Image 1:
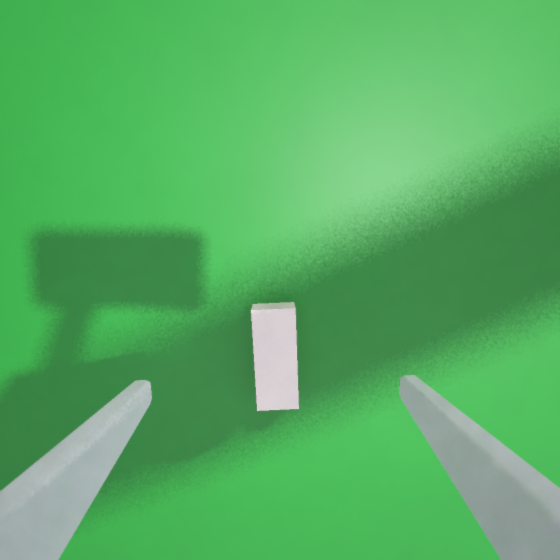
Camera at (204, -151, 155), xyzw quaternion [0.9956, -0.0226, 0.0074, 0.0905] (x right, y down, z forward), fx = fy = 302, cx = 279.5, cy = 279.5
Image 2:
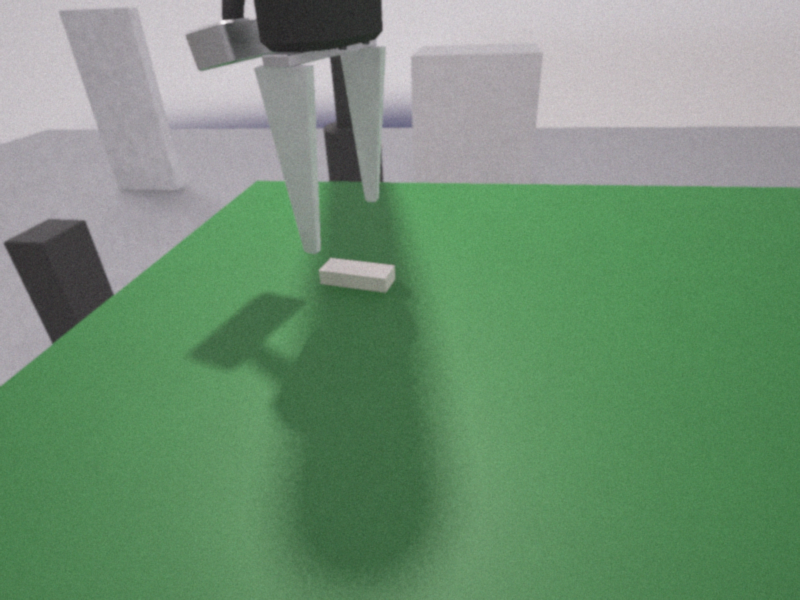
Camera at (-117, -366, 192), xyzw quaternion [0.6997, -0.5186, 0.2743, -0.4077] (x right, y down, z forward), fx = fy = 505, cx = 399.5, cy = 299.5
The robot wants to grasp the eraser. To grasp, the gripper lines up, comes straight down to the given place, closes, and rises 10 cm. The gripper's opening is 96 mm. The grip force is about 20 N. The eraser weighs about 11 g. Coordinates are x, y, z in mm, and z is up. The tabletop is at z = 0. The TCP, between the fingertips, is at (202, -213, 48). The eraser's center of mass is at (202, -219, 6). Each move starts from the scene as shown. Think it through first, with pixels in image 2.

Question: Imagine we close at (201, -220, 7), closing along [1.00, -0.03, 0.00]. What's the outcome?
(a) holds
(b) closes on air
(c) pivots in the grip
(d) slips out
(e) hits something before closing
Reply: Open fingertips: (330, 304) and (381, 247)
Their height above the table: 7 mm
Way in: clear.
The fingers overlap it by 4 mm from their tips.
Width at the pads: 21 mm
Once gripped, the pads press on it head-on.
Weight: about 11 g
Center of mass: (357, 274), 1 mm horizontally from the middle of where it's gripped
The pads can hold that.
Answer: a

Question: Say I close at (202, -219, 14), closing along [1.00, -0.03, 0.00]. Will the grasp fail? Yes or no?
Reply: Open fingertips: (328, 295) and (380, 239)
Their height above the table: 14 mm
Way in: clear.
Between the pads: nothing. They close 3 mm short of it.
Answer: Yes
